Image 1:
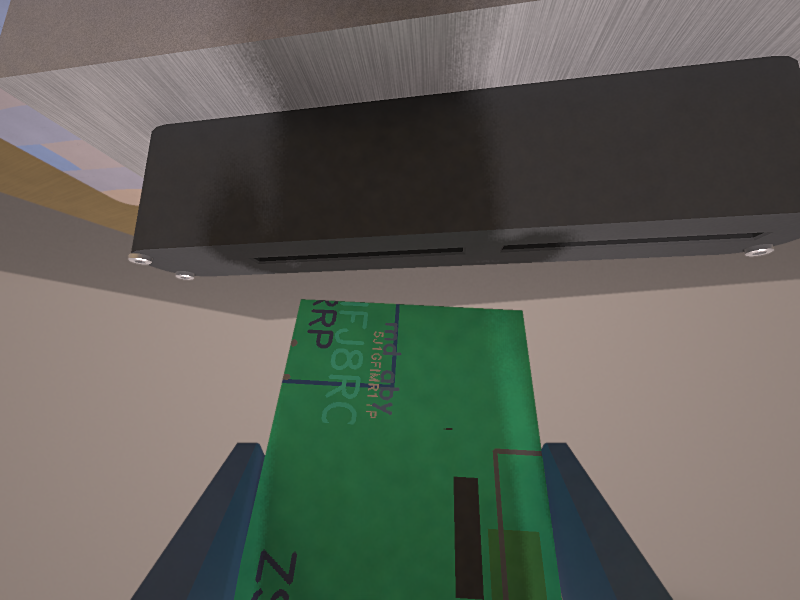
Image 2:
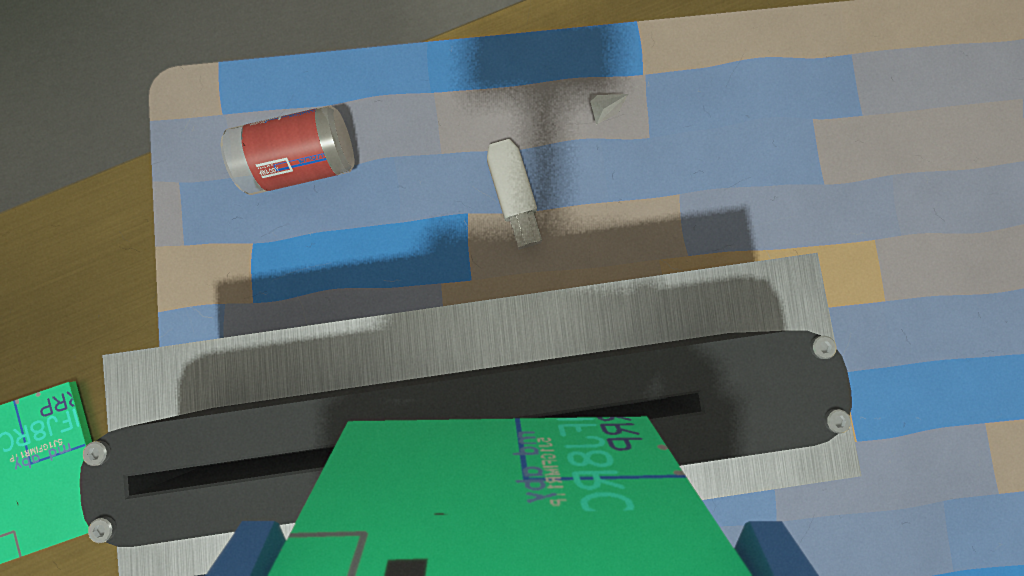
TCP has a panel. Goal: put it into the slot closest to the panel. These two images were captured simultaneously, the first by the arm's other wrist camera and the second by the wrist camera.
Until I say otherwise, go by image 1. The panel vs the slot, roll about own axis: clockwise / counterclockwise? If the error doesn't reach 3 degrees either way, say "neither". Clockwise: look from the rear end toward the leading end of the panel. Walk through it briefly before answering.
Across its leading end, its midline runs from (302, 302) to (520, 313)
Matched to the slot, that would run from (307, 309) to (524, 305)
So it's rolled about 8° clockwise
=> clockwise
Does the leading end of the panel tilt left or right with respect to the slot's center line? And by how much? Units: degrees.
right, 4 degrees
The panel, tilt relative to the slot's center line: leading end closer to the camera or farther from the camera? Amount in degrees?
farther, 18 degrees
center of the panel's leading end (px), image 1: (410, 307)
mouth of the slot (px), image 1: (354, 256)
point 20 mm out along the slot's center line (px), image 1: (353, 317)
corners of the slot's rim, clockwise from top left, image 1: (251, 258), (463, 248), (463, 253), (259, 263)
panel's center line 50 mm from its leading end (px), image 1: (402, 488)
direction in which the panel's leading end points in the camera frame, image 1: [0.05, -0.87, 0.49]
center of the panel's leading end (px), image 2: (499, 427)
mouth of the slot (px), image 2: (570, 421)
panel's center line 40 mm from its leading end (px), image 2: (507, 539)
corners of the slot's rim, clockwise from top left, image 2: (437, 431), (699, 392), (702, 411), (439, 450)
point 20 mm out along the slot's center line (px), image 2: (579, 434)
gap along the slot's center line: 16.7 mm
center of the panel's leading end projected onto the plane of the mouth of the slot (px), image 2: (500, 418)
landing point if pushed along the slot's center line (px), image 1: (410, 257)
